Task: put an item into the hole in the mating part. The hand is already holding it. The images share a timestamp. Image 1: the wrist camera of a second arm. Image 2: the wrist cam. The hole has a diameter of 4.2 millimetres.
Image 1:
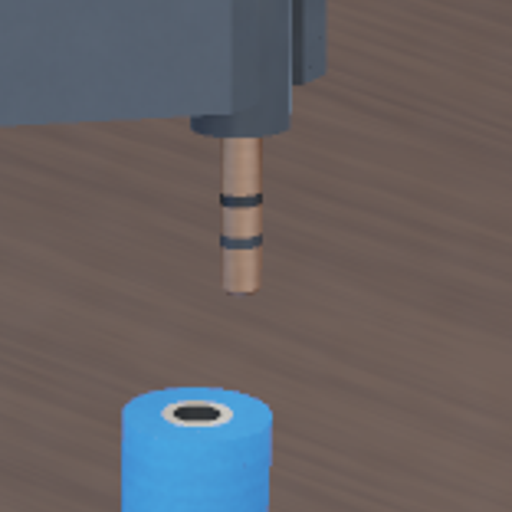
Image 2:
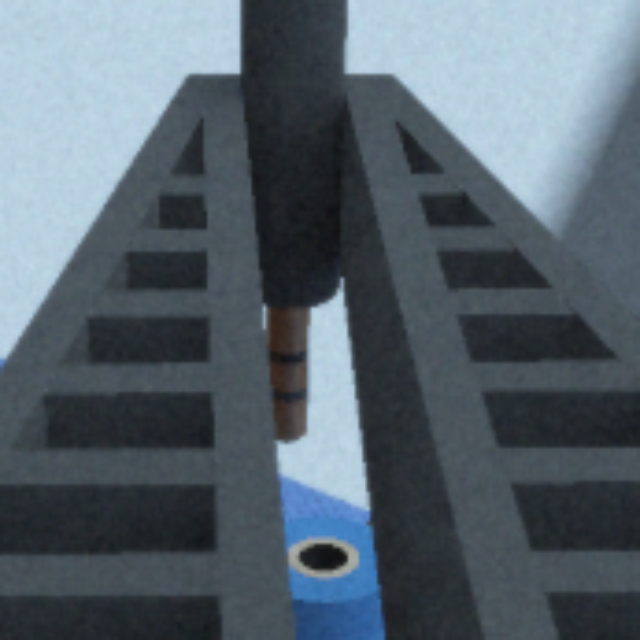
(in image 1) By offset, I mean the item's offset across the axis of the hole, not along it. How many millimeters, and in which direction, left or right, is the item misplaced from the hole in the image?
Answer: 3 mm, right
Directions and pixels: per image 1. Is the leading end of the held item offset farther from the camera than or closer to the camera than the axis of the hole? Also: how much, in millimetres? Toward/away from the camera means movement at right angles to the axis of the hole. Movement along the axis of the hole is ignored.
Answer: Farther, 2 mm
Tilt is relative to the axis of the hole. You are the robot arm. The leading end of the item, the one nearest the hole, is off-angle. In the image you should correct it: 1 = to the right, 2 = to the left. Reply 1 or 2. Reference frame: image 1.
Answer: 2
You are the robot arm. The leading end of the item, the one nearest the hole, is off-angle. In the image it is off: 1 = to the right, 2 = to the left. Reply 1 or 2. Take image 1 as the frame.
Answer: 1
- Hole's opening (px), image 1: (197, 413)
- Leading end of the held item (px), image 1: (240, 292)
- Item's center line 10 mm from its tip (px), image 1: (240, 175)
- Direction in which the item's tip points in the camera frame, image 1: [0.03, 0.91, 0.42]
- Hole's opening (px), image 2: (323, 557)
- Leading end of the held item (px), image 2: (286, 435)
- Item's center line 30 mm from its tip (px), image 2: (292, 102)
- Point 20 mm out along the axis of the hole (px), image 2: (325, 345)
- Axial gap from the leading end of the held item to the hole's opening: 10 mm
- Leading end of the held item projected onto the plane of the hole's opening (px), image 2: (285, 543)
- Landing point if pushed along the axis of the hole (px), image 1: (236, 408)
